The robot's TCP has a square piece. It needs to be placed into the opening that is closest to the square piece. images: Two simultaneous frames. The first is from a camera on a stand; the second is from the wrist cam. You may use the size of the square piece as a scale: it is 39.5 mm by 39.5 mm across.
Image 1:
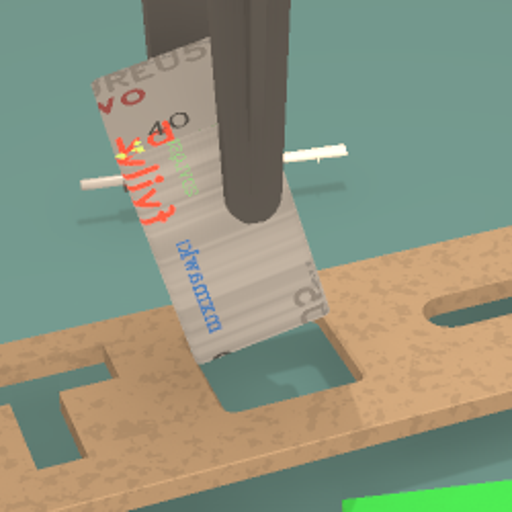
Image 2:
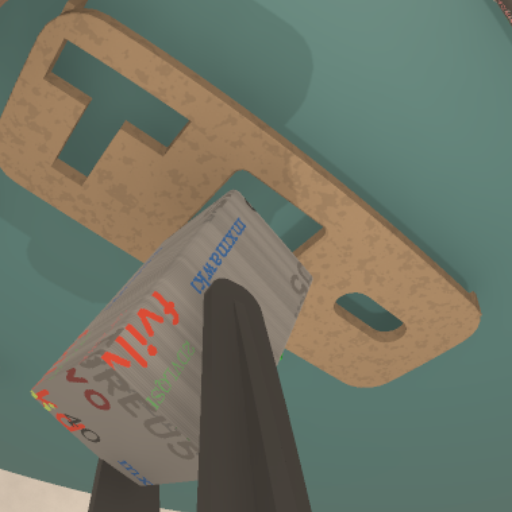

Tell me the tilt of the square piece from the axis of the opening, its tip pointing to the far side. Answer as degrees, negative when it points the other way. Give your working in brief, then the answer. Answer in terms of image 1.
If it were straight, the square piece would be seen about 57° from end-on
It's seen about 50° from end-on
Its back end leans 57 - 50 = 7° to the near side, so its tip points to the far side
Answer: +7
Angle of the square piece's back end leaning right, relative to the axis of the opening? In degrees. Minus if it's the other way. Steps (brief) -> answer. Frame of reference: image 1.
Tip at (247, 296)
50 mm back along its center line: (198, 161)
If it were straight, that would be at (240, 141)
The difference has a component of 42.5 px left
At about 3.71 px/mm, that's 42.5 / 3.71 = 11.5 mm
Its back end leans asin(11.5 / 50) = 13° that way, so its tip points right
Answer: -13
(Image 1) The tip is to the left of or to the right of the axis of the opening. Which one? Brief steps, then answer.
Tip at (247, 296), opening at (272, 354)
Gap along the axis ≈ 20.4 mm
Pushed straight in, it lands at (250, 356)
Its miss has a component of 22.4 px left
Scale that way ≈ 3.49 px/mm
Offset = 22.4 / 3.49 = 6.4 mm
Answer: left
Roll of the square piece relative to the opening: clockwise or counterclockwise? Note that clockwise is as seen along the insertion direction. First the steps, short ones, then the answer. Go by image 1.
Across its tip, its midline runs from (181, 322) to (312, 271)
Matched to the opening, that would run from (183, 326) to (310, 266)
So it's rolled about 6° clockwise
Answer: clockwise
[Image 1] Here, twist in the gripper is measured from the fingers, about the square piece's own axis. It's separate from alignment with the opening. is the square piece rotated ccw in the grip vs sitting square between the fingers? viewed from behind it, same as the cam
no
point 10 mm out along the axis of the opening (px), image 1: (271, 325)
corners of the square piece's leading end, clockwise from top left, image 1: (167, 280), (295, 231), (331, 313), (196, 366)
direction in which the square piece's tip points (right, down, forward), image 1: [0.22, 0.80, 0.56]
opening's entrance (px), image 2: (250, 235)
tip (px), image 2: (234, 261)
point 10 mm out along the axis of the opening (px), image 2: (247, 253)
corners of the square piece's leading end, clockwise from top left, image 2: (160, 243), (234, 186), (315, 280), (232, 322)
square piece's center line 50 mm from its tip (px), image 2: (164, 365)
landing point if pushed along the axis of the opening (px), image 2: (240, 223)
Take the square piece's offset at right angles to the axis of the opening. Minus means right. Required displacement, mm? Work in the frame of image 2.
-4.2 mm
